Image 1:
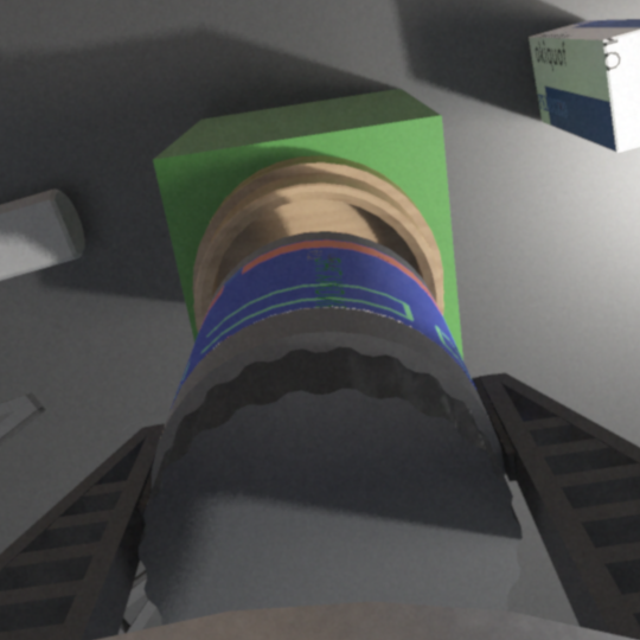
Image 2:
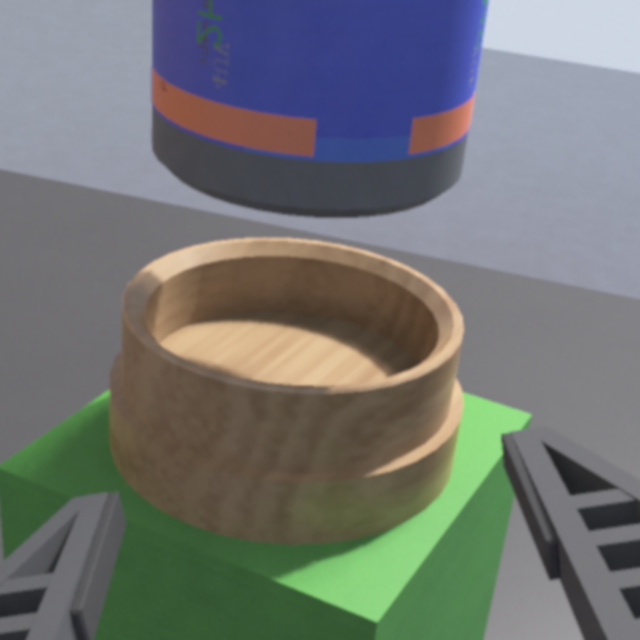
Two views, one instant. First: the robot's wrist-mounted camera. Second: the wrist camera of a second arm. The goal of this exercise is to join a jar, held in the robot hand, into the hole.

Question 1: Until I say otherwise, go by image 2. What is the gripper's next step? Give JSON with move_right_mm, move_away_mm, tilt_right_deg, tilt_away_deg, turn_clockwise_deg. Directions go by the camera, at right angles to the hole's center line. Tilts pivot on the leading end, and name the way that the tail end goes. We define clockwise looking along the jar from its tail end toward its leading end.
{"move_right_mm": -0.2, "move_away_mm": -0.5, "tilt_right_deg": 0, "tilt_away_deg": 0, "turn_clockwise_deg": 0}
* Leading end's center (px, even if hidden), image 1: (323, 347)
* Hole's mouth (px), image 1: (319, 310)
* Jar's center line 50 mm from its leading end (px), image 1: (328, 481)
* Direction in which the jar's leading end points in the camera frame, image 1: [-0.02, -0.39, 0.92]
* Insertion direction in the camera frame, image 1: [-0.02, -0.39, 0.92]
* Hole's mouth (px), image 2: (294, 304)
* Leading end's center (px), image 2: (306, 164)
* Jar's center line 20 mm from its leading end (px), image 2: (318, 24)
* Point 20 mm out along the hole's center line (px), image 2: (303, 182)
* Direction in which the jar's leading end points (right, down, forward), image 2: [-0.08, 0.84, 0.53]
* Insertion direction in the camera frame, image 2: [-0.09, 0.84, 0.53]
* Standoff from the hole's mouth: 22.6 mm
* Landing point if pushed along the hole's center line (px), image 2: (295, 303)
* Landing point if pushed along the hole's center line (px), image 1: (321, 309)
